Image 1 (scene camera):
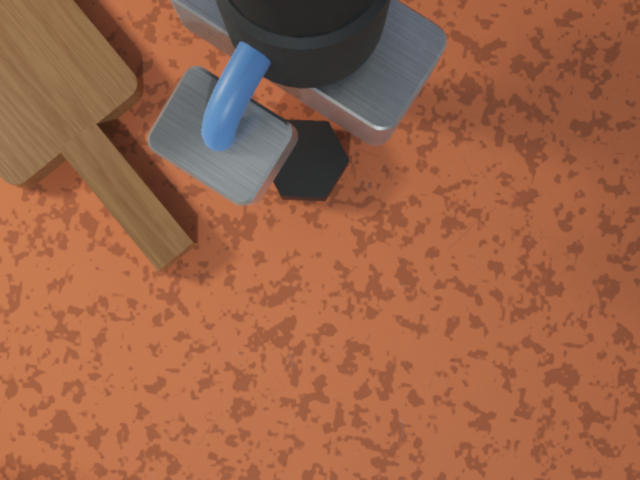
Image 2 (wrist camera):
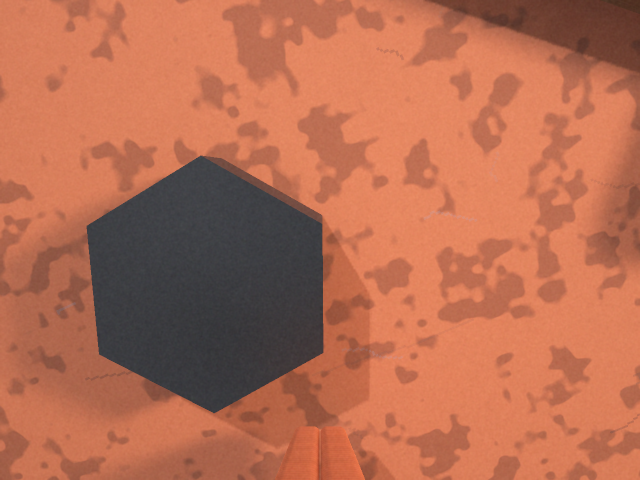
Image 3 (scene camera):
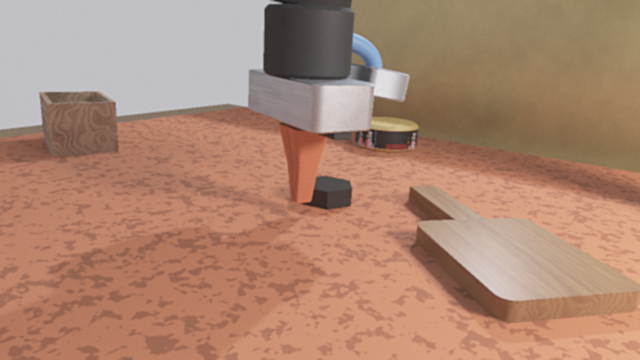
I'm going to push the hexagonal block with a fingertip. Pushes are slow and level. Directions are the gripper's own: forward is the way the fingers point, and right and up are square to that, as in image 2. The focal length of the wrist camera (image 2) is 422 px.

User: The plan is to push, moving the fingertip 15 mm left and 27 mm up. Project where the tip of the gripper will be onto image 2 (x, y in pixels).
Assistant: (250, 338)

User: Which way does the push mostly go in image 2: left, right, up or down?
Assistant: up

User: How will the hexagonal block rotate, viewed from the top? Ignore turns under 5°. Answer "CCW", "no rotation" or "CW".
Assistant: no rotation
